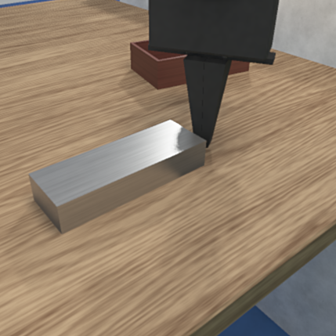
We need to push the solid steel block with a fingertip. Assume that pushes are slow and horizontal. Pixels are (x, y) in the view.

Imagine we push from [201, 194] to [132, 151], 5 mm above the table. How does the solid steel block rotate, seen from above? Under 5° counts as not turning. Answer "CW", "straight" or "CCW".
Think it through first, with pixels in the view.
In the view, it goes mostly left.
The center of mass is at [123, 169]. Projected to the push's height, it's at [124, 177].
The push's line passes above the center of mass.
Pushing left, above the center of mass, turns it counterclockwise.
Answer: CCW
